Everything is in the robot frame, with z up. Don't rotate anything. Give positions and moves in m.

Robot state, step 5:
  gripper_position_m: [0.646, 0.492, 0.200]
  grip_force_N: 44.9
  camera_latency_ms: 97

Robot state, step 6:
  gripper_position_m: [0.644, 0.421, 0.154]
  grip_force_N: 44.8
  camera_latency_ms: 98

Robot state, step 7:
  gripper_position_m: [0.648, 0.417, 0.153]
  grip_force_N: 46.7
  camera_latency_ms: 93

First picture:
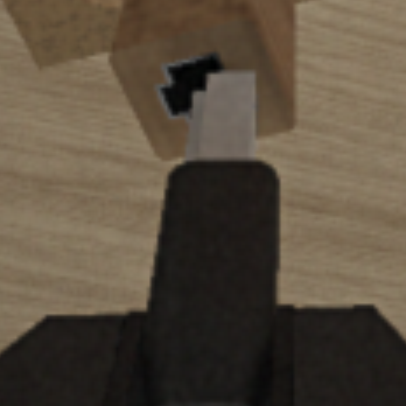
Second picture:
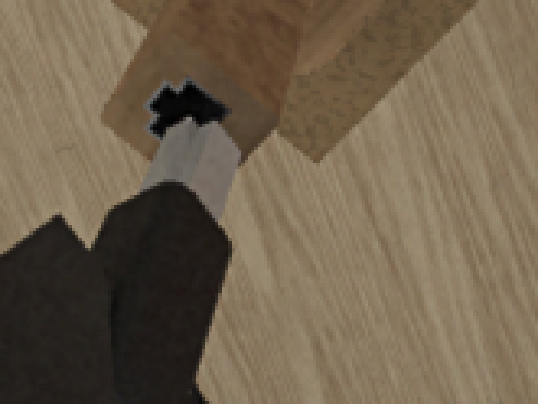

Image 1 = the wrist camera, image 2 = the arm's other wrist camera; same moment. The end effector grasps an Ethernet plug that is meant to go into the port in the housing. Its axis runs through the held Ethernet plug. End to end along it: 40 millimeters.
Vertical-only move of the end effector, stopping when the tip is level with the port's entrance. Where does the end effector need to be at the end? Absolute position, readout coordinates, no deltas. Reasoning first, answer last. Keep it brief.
Now at [0.648, 0.417, 0.153]
Move by [0.000, 0.000, -0.002]
x: 0.648 + 0.000 = 0.648
y: 0.417 + 0.000 = 0.417
z: 0.153 - 0.002 = 0.151
Answer: [0.648, 0.417, 0.151]
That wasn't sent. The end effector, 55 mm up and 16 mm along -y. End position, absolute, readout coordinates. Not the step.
[0.648, 0.401, 0.208]
